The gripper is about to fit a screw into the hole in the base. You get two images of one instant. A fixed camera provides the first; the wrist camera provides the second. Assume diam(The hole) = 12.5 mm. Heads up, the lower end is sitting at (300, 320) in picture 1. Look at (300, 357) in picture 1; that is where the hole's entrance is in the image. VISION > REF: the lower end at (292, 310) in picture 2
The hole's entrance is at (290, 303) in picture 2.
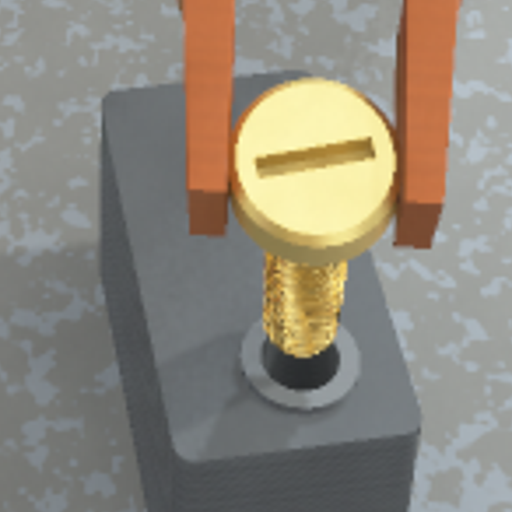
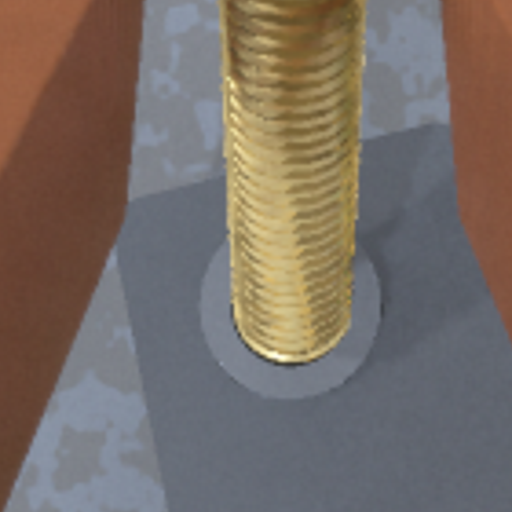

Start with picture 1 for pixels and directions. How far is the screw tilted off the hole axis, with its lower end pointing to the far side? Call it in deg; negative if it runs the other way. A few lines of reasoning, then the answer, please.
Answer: Lower end at (300, 320)
50 mm back along its center line: (310, 212)
If it were straight, that would be at (320, 99)
The difference has a component of 97.9 px to the near side
At about 5.42 px/mm, that's 97.9 / 5.42 = 18.1 mm
Its upper end leans asin(18.1 / 50) = 21° that way, so its lower end points to the far side
=> 21

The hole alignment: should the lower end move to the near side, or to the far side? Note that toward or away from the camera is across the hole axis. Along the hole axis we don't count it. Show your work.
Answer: Lower end at (300, 320), hole at (300, 357)
Gap along the axis ≈ 7.0 mm
Pushed straight in, it lands at (298, 347)
Its miss has a component of 9.0 px to the far side
Scale that way ≈ 5.26 px/mm
Offset = 9.0 / 5.26 = 1.7 mm
=> Near side
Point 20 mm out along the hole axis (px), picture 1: (307, 275)
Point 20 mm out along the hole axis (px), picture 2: (285, 269)
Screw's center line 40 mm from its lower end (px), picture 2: (292, 62)
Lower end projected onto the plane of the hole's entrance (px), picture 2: (294, 320)

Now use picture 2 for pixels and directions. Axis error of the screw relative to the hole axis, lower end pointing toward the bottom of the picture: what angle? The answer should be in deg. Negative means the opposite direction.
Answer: 21
